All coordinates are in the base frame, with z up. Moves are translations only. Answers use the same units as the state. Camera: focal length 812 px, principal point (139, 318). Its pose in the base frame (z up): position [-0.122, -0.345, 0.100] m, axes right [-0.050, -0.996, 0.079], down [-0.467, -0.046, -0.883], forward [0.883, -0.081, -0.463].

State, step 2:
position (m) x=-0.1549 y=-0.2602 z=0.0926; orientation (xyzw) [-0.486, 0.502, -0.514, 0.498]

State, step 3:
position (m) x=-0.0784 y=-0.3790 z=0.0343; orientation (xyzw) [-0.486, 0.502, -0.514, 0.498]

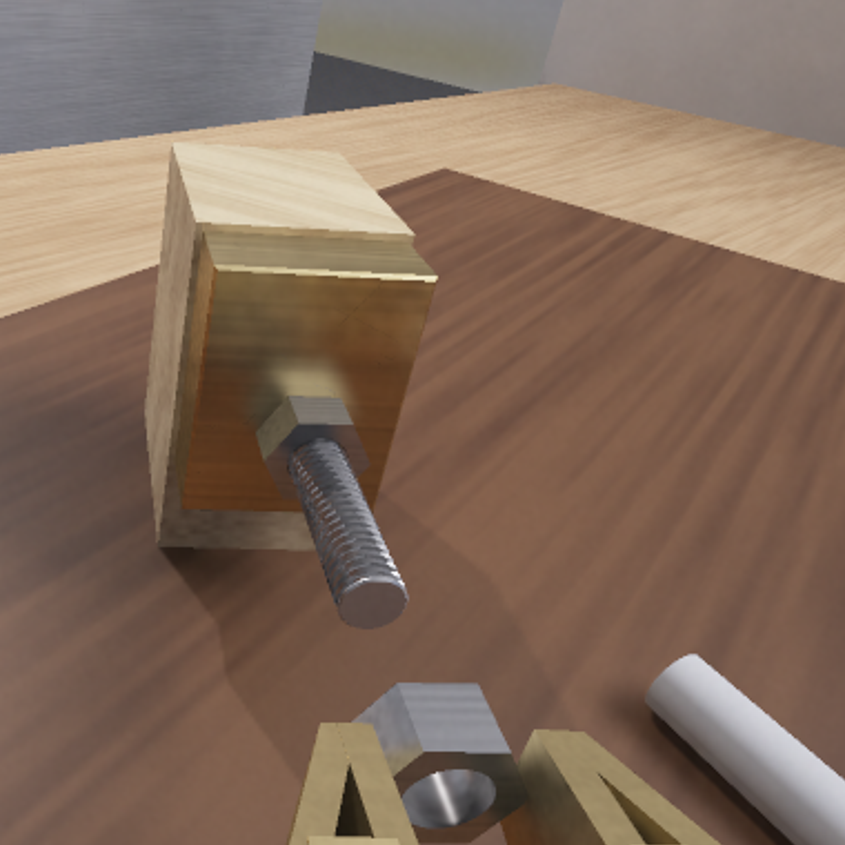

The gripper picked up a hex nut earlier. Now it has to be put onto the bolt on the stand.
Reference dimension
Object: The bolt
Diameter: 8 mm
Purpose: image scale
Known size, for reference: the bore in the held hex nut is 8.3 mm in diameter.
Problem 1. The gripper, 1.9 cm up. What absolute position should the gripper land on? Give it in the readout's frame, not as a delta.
x=-0.0784 y=-0.3790 z=0.0533
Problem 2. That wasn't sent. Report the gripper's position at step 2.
x=-0.1549 y=-0.2602 z=0.0926
